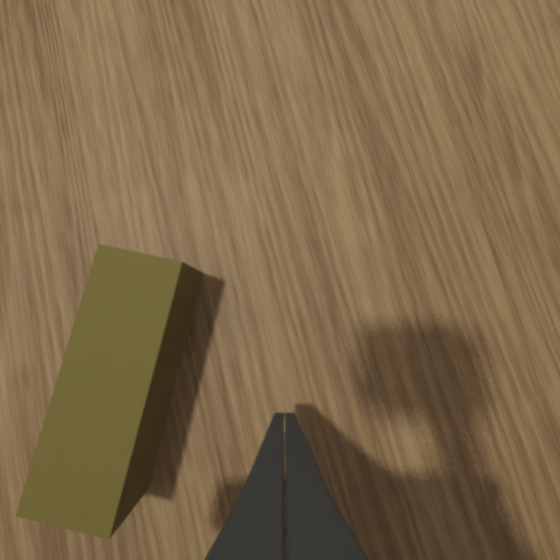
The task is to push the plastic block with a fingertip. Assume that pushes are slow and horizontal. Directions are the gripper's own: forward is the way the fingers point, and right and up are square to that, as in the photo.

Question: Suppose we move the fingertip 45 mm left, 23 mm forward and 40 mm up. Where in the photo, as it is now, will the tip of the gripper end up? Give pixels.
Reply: (145, 268)

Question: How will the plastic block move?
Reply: It slides, and turns counterclockwise by about 20° (seen from above).
